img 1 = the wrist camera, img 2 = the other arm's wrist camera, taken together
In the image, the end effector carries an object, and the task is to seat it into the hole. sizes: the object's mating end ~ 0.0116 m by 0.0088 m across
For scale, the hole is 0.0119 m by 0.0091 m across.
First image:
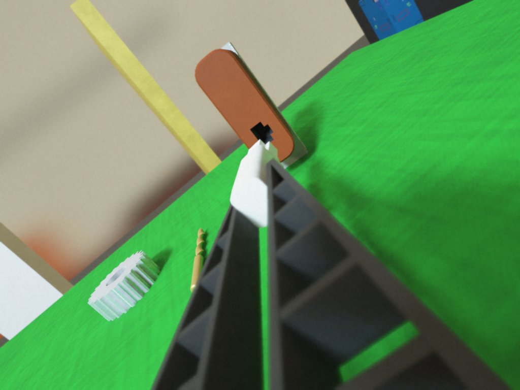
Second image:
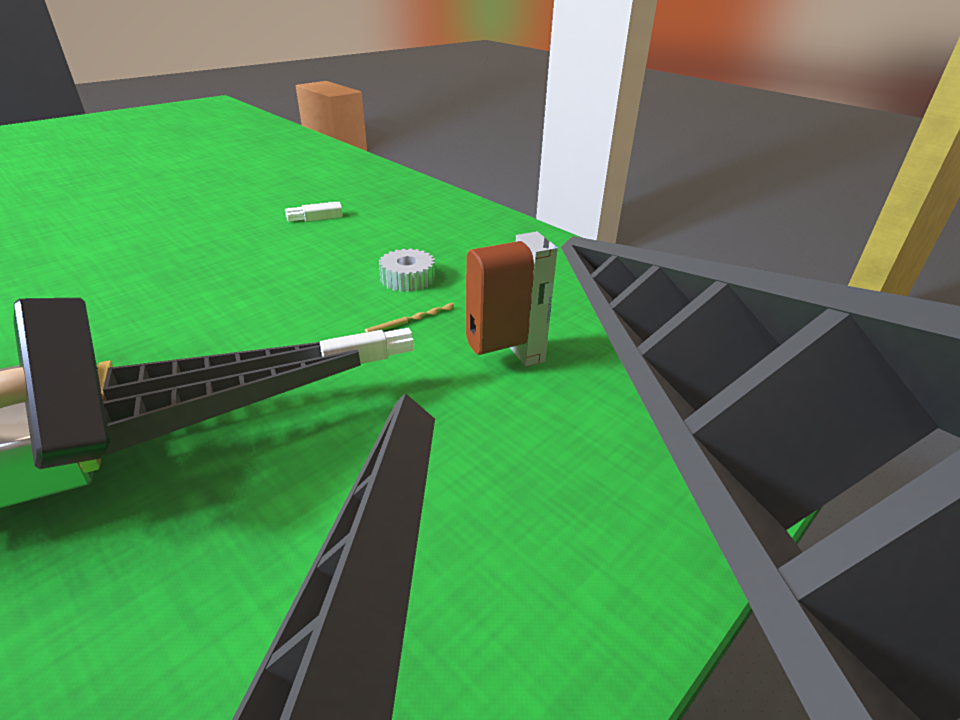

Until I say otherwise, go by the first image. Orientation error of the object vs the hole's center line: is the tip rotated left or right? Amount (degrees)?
3 degrees right
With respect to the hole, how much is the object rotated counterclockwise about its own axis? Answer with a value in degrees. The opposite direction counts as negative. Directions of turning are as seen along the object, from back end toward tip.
8
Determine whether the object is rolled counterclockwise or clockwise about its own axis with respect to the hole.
Counterclockwise
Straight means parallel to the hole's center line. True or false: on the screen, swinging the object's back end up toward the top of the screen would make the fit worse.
False
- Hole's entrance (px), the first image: (261, 134)
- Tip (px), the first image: (264, 154)
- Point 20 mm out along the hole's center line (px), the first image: (262, 143)
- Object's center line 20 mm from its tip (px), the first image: (262, 169)
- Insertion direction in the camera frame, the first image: [0.00, -0.38, 0.93]
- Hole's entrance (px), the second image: (472, 324)
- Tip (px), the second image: (411, 339)
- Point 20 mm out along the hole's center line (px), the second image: (441, 331)
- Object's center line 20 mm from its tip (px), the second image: (376, 345)
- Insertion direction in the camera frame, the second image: [0.90, -0.23, 0.36]
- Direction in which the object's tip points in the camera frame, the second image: [0.93, -0.19, 0.33]
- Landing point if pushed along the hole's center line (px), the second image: (472, 325)
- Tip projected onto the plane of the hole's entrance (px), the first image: (263, 134)
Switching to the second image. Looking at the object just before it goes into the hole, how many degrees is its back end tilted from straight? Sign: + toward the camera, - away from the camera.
-2°
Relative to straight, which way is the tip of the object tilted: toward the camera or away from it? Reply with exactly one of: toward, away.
toward
